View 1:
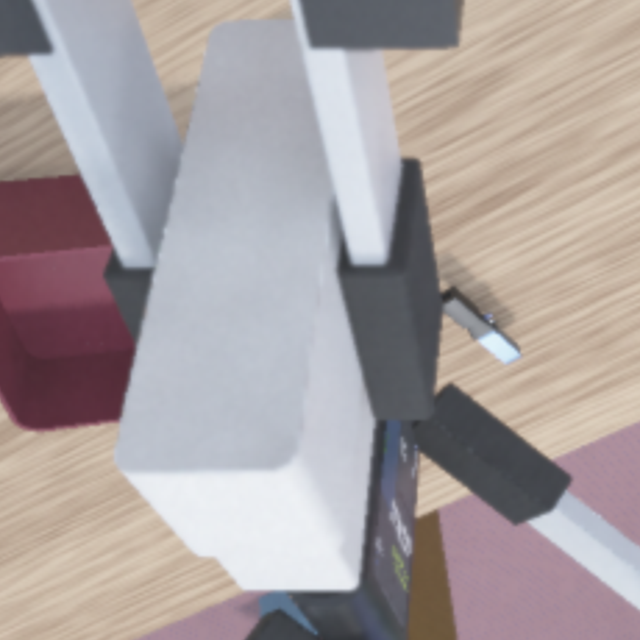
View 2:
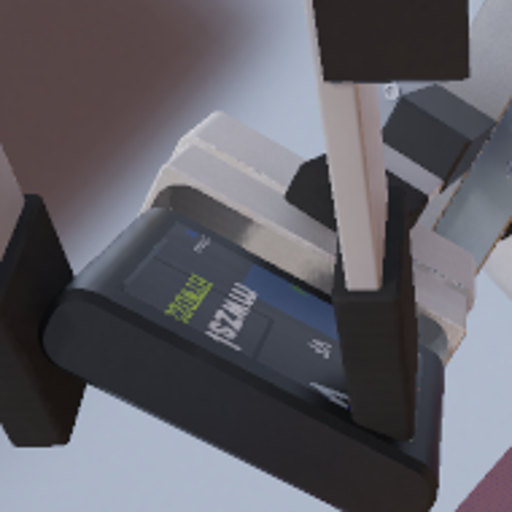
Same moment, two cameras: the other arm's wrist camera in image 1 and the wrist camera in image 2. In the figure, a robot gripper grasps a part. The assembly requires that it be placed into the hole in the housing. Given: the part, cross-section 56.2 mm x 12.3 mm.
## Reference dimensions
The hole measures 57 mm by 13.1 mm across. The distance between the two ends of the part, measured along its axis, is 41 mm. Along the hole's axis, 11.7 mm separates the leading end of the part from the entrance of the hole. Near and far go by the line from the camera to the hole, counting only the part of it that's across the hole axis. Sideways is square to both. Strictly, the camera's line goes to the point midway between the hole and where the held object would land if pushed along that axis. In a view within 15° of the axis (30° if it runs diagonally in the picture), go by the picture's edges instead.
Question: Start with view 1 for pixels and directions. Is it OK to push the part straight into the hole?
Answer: Yes. It's lined up and straight, so guide it straight in.

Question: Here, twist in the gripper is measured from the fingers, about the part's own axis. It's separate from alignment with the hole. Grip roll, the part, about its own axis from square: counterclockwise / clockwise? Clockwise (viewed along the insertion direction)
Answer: clockwise
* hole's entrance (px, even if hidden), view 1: (324, 388)
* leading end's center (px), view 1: (340, 423)
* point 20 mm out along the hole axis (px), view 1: (350, 448)
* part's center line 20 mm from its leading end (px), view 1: (363, 476)
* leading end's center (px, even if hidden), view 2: (290, 310)
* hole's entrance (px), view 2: (300, 286)
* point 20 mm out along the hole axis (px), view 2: (280, 328)
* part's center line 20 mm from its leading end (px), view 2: (269, 358)
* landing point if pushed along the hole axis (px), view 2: (301, 286)
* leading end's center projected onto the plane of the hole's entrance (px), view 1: (324, 387)

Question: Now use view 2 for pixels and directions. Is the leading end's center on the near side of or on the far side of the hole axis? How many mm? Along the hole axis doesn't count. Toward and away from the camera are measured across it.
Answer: 0.0 mm
